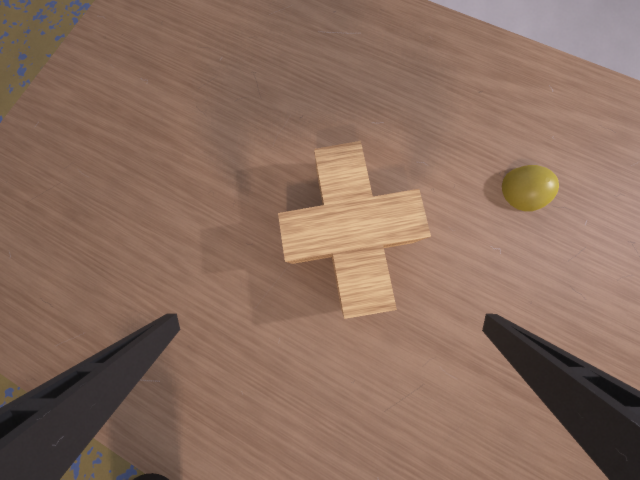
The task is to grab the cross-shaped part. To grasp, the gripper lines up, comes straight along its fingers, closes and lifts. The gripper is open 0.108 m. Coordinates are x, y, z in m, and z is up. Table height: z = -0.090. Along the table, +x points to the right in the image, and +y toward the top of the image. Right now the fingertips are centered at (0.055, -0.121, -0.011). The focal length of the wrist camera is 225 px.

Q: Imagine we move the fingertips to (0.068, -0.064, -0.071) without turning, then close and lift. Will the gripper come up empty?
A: No.
